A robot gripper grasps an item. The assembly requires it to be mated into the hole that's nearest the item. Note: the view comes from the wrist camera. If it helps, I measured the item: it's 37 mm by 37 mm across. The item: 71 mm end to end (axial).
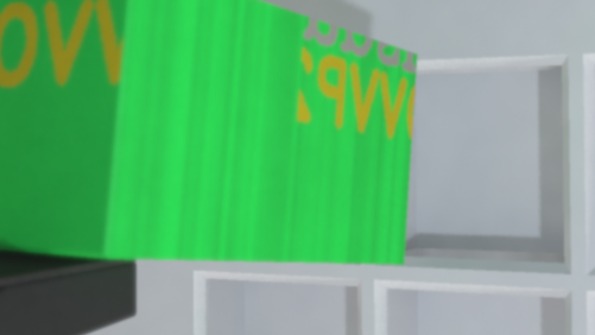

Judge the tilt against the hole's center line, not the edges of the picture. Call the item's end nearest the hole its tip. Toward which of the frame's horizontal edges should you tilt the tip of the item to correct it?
Toward the top edge
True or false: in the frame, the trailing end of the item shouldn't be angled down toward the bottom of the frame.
False
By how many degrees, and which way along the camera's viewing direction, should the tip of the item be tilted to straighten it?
5° away from the camera
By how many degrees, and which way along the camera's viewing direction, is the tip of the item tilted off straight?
5° toward the camera
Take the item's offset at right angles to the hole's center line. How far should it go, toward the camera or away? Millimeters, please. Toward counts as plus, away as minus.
+12 mm
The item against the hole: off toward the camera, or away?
away
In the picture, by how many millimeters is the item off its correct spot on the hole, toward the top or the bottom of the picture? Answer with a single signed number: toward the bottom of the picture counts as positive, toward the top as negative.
-4 mm
